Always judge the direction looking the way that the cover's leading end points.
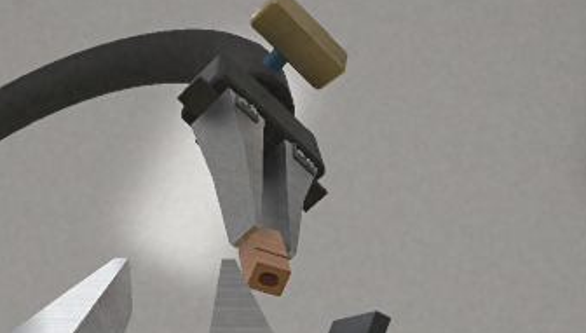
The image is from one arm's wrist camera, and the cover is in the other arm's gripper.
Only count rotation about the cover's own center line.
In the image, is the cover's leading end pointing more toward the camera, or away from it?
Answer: Toward

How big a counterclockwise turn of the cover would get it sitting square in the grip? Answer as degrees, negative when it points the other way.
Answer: 23

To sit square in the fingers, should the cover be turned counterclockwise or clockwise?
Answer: Counterclockwise
